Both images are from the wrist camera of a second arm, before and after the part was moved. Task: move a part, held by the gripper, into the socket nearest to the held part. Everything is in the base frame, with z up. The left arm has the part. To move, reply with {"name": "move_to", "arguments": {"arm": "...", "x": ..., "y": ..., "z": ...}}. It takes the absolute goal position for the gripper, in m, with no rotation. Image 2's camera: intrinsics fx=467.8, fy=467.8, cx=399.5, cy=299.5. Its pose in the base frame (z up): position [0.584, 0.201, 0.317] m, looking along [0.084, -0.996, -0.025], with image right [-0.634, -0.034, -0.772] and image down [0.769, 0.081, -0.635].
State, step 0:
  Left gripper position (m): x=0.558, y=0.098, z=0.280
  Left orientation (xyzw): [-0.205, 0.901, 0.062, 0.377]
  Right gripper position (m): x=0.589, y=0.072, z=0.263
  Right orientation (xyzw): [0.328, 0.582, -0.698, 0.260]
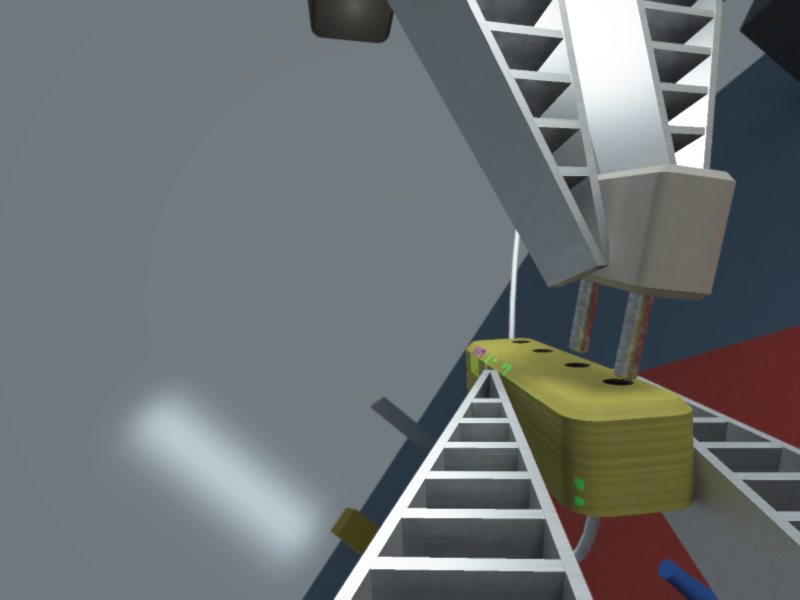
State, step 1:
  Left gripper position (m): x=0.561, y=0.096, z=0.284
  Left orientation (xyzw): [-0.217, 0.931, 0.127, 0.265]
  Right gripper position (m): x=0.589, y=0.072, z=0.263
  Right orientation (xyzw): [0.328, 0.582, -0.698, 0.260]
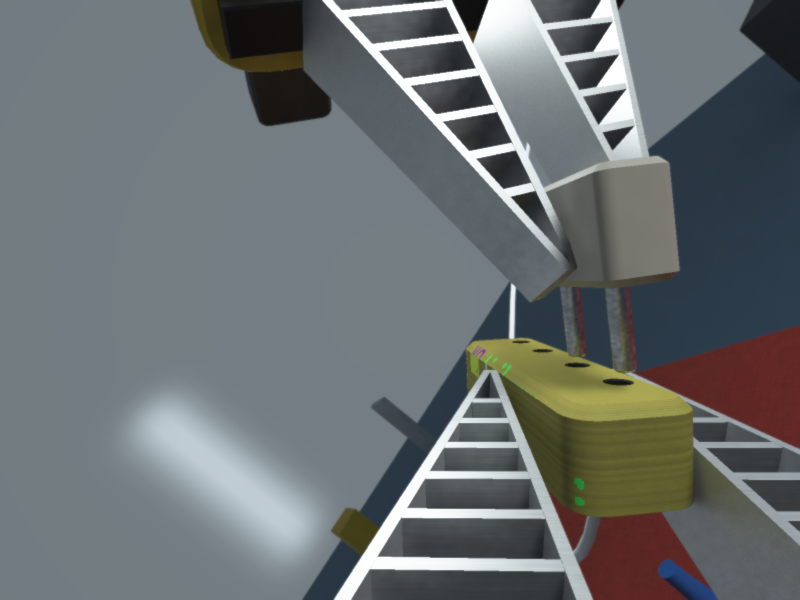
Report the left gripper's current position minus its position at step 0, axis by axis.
x=0.003, y=-0.002, z=0.004
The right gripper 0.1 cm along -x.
{"name": "move_to", "arguments": {"arm": "right", "x": 0.588, "y": 0.072, "z": 0.263}}
